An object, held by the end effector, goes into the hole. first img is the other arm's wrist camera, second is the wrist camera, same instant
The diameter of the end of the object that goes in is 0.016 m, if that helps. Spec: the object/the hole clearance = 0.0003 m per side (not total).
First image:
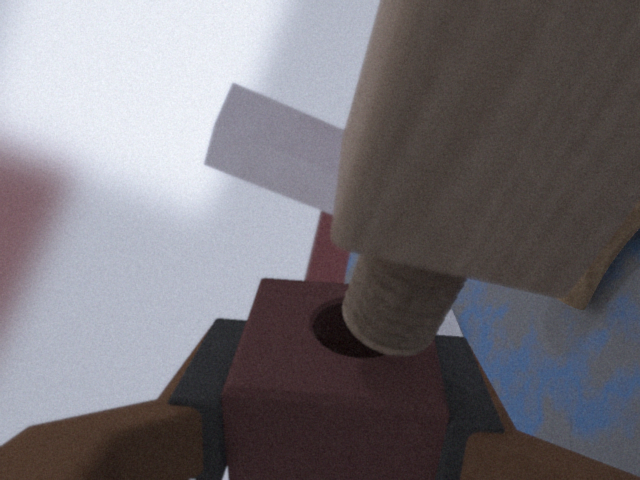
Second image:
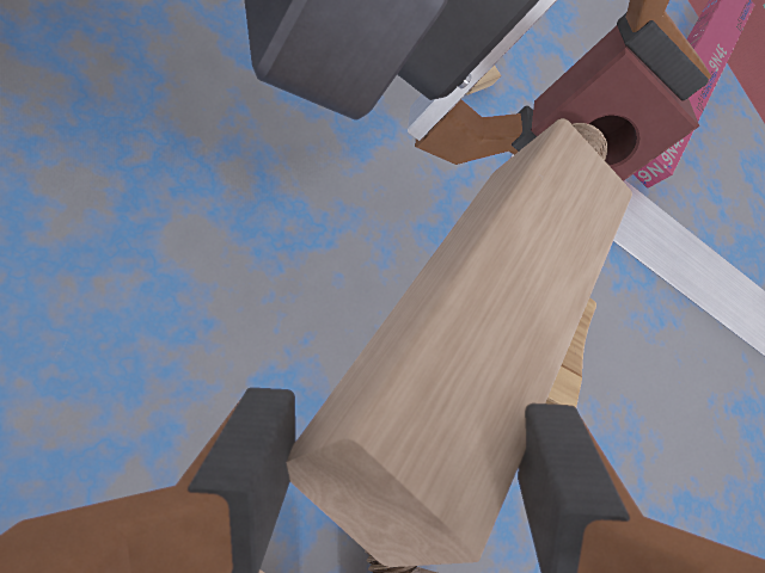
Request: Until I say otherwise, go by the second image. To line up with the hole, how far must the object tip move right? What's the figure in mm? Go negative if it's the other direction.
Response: +7.7

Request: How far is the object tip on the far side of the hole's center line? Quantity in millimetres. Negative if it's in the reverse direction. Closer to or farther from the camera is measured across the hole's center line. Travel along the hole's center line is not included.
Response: -3.5

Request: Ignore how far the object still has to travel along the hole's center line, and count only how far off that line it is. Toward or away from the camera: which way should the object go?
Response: Away from the camera

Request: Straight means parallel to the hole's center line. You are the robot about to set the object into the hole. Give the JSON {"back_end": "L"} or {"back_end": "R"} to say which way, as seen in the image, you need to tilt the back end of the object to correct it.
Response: {"back_end": "R"}

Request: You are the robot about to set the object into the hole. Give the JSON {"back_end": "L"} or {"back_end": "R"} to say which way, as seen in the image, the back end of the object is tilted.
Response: {"back_end": "L"}
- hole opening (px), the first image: [358, 324]
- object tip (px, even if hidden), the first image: [387, 318]
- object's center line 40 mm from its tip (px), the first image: [494, 83]
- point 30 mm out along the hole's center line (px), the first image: [372, 168]
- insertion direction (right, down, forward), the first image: [-0.03, 0.88, 0.47]
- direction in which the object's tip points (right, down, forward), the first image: [-0.21, 0.75, 0.62]
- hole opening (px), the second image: [607, 142]
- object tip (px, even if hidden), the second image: [580, 146]
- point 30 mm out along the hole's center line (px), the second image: [613, 192]
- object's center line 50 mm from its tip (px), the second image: [527, 238]
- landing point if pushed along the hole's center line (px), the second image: [580, 135]
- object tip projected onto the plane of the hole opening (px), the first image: [383, 353]

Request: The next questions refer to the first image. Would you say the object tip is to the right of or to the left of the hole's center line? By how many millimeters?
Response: right, 4.9 mm

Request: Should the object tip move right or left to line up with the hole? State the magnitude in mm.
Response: left, 4.9 mm
